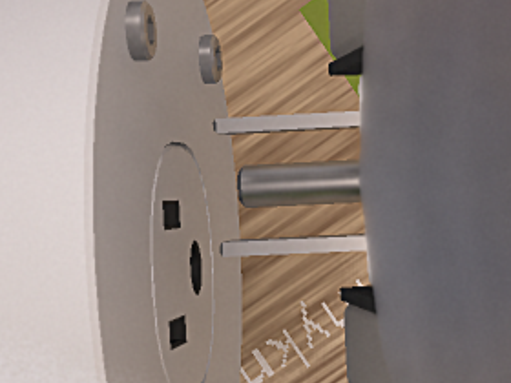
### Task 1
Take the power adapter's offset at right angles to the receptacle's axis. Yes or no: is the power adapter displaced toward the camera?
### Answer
Yes
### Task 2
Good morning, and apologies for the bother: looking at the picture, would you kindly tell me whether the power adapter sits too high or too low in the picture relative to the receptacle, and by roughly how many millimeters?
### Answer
Too high, by 8.9 mm
